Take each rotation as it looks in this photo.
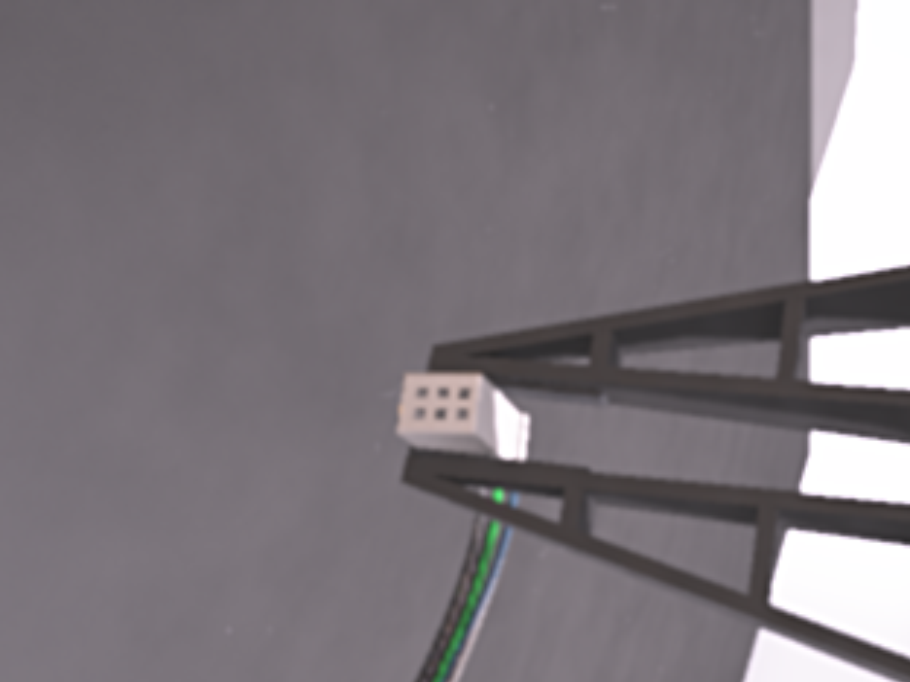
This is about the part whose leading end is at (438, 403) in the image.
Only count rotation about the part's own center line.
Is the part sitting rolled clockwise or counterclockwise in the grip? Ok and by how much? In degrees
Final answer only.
6 deg counterclockwise
